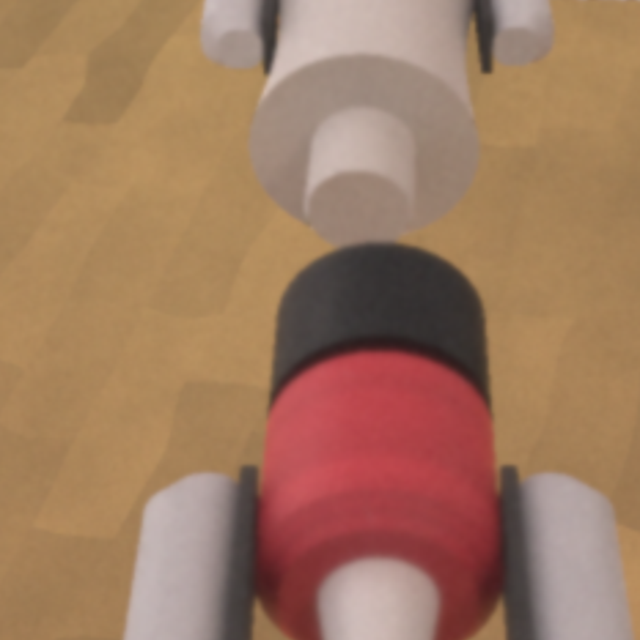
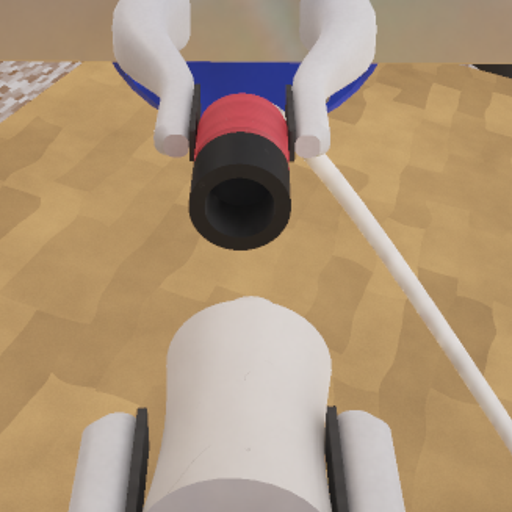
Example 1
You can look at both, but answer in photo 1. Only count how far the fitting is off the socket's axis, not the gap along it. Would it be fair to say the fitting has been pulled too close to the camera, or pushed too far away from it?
pushed
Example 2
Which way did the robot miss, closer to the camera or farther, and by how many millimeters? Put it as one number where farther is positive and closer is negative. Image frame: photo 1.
+5 mm
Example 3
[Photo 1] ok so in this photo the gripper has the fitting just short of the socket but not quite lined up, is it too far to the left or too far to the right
too far to the left
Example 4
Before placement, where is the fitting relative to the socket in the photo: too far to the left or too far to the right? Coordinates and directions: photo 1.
It's too far to the left.
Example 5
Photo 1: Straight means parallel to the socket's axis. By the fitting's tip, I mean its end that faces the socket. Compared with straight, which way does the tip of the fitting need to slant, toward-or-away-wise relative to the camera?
Toward the camera
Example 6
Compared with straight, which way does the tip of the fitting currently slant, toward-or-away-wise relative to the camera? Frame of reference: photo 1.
Away from the camera
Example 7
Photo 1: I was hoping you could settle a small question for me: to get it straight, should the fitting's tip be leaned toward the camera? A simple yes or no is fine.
Yes
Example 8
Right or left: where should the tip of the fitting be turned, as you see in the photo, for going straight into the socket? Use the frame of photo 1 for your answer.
right
